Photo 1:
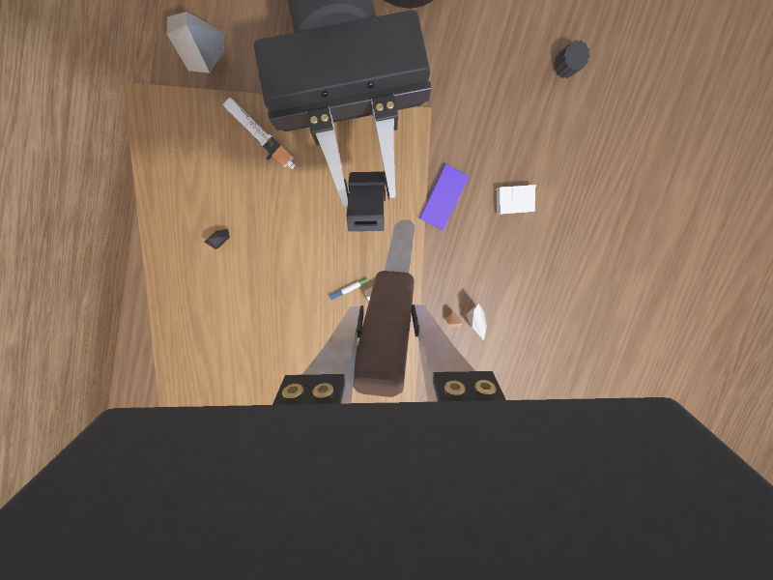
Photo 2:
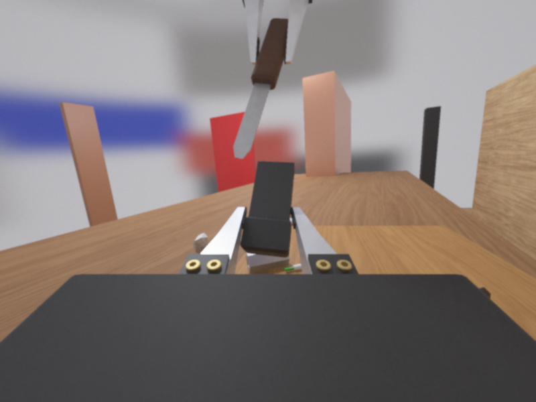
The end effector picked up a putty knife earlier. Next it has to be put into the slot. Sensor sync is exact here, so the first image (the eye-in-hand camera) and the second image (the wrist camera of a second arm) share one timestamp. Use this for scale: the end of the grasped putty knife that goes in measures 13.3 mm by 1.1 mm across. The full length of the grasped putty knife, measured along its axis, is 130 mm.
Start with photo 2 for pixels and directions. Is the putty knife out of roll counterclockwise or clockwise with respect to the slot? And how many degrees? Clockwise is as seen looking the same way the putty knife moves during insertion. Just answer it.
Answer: 0°

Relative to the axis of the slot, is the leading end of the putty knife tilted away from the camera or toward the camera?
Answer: Away

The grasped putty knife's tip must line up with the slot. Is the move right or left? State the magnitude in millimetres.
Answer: 28 mm right

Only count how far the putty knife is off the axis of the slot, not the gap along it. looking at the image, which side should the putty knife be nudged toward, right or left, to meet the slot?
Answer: right

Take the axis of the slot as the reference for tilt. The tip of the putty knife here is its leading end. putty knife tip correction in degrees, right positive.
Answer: 6

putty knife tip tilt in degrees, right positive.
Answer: -6
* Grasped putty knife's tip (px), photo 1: [405, 220]
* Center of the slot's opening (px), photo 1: [365, 223]
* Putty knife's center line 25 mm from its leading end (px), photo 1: [402, 239]
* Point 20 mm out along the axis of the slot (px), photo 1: [364, 241]
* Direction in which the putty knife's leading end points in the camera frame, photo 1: [0.13, -0.64, 0.76]
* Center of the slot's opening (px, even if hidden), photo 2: [276, 166]
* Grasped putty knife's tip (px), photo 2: [238, 158]
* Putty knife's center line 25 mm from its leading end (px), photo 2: [248, 128]
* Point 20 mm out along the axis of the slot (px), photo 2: [279, 143]
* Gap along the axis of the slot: 3 mm
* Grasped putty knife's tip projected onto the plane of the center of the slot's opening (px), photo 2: [238, 161]
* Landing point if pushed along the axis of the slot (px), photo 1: [405, 217]
